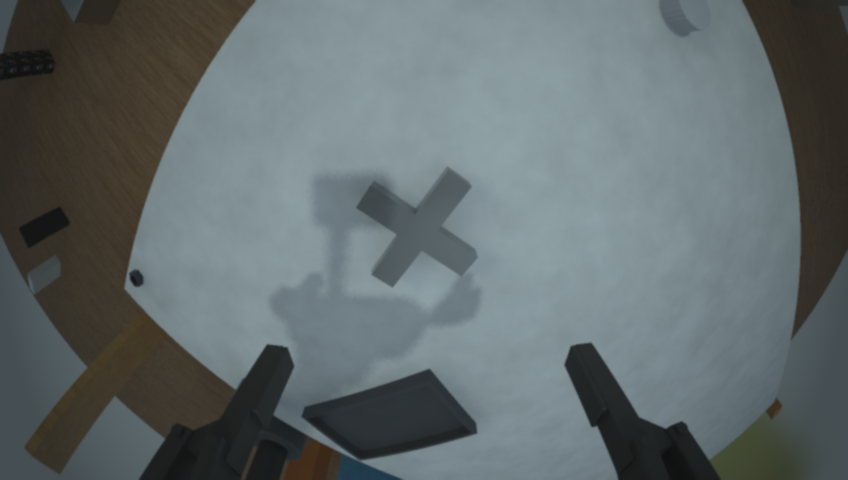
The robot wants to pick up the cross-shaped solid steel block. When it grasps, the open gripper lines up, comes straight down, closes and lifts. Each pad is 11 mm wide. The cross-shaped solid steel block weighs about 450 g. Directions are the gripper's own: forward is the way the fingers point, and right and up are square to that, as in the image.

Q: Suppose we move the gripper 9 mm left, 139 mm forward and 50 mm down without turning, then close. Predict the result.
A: A finger catches its edge, and pushes it aside.

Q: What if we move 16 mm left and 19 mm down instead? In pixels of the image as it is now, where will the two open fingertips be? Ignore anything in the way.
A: (270, 383) and (519, 390)

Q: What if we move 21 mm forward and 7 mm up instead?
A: (303, 311) and (553, 310)
